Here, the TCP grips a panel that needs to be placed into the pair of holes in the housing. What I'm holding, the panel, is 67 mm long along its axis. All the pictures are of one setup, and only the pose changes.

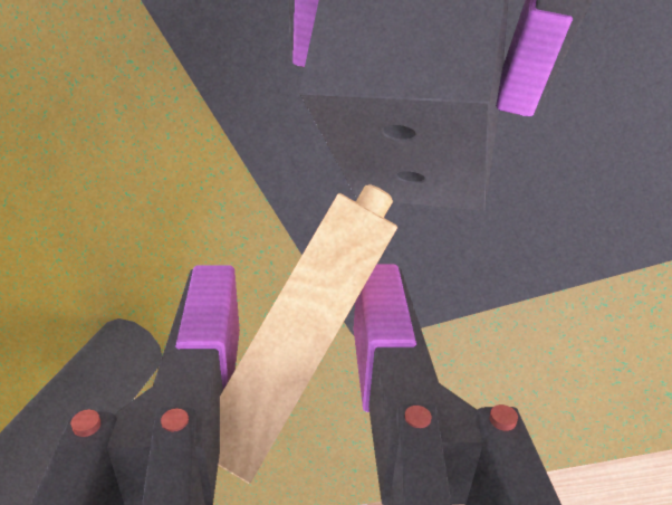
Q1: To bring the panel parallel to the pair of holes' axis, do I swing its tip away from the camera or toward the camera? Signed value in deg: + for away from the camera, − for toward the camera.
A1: 6
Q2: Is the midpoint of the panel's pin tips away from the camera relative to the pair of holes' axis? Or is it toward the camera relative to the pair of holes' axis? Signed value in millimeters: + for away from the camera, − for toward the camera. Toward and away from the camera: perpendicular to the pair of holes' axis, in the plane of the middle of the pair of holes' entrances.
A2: -4.9

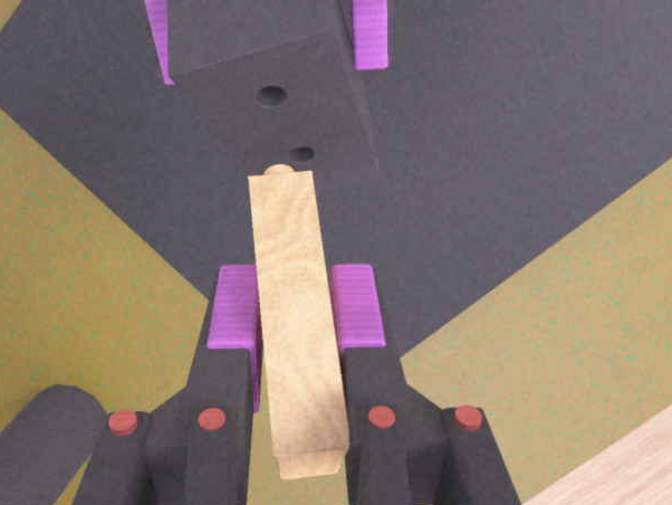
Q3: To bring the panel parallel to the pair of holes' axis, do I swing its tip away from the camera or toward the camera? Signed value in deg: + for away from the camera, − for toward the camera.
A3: 0
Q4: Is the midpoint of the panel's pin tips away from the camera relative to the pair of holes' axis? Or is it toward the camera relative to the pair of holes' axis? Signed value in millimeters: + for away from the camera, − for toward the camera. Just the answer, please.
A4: 1.0

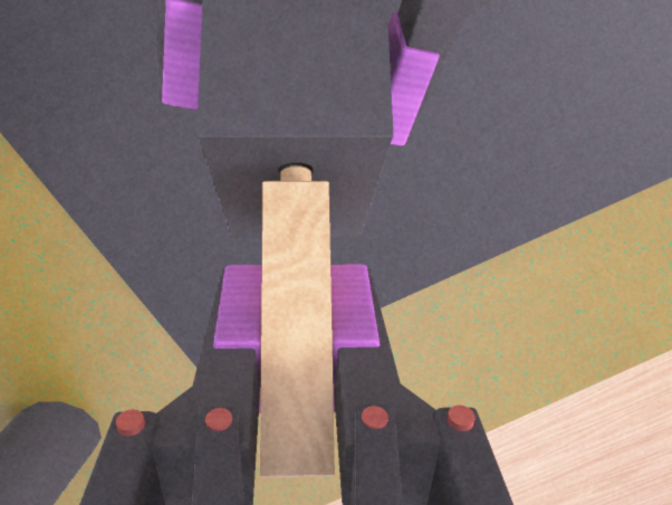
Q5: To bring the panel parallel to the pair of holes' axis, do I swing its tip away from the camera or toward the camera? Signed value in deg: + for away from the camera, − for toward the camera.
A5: 0
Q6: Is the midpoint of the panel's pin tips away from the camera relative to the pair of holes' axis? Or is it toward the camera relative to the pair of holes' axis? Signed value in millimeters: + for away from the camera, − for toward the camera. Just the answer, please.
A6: 0.0

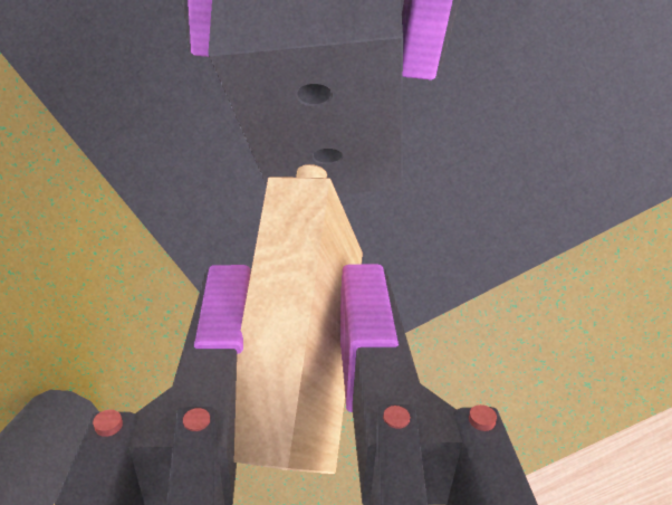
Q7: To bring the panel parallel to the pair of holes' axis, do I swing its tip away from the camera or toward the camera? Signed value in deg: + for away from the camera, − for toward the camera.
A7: 2
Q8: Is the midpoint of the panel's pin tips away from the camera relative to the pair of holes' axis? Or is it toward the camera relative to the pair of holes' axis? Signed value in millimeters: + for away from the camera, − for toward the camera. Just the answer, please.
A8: 8.1

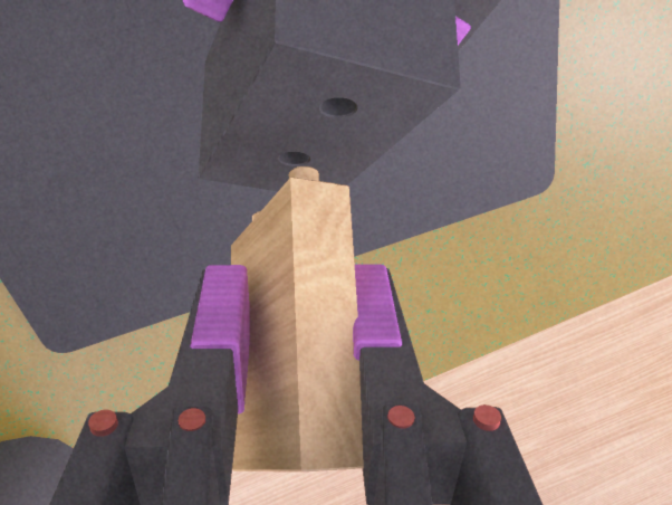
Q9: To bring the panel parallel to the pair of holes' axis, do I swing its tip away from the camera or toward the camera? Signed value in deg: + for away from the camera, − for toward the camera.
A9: -2
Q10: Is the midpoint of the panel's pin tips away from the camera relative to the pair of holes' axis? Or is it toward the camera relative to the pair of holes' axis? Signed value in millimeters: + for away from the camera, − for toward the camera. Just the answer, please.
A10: 13.5

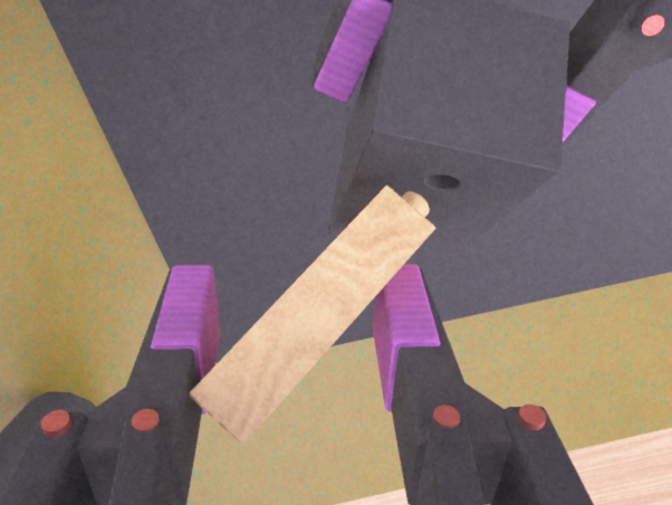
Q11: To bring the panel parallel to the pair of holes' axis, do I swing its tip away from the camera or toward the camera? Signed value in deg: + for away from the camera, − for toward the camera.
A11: -8
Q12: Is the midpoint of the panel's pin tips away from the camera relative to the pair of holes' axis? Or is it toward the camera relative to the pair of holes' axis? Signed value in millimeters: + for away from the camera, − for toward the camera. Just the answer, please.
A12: 0.7

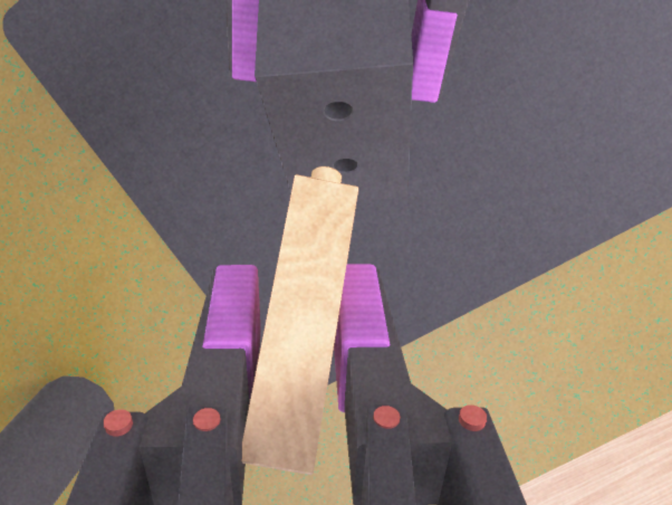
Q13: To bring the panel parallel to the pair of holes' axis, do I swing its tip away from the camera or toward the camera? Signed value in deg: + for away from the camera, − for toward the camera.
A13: 5
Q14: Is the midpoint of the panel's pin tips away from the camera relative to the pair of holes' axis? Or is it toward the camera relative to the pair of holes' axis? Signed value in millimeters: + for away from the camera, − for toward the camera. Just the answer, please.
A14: -15.9

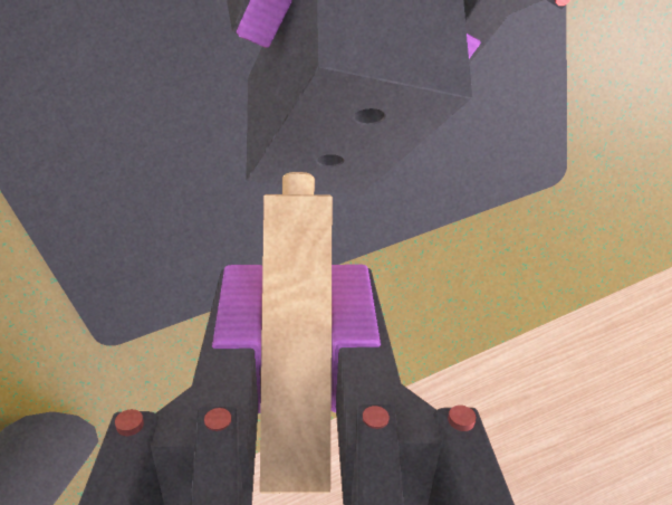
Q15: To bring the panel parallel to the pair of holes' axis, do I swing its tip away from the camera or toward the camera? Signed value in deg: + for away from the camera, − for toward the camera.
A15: 10
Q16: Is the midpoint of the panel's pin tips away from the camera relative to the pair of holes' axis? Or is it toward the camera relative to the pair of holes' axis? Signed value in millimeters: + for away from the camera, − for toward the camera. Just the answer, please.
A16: -15.4
